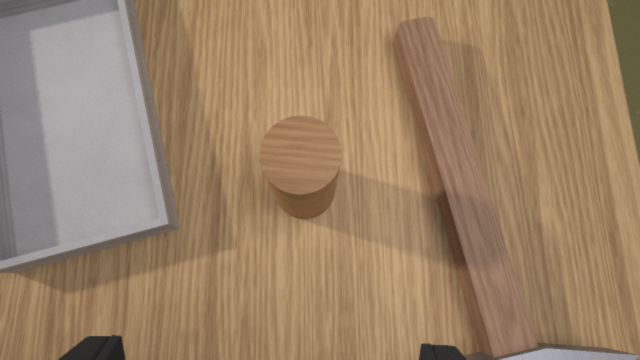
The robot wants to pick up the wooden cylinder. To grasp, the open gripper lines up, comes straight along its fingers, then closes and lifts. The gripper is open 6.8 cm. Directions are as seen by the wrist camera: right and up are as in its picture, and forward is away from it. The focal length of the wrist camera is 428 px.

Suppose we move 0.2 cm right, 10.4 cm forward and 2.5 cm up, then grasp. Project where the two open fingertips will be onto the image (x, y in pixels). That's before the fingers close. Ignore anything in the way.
(228, 208) and (371, 211)

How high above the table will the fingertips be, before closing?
4.1 cm

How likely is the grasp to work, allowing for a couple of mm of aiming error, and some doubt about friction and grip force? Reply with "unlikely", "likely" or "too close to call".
unlikely

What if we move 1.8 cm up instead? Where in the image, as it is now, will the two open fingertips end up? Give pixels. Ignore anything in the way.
(124, 267) and (419, 274)
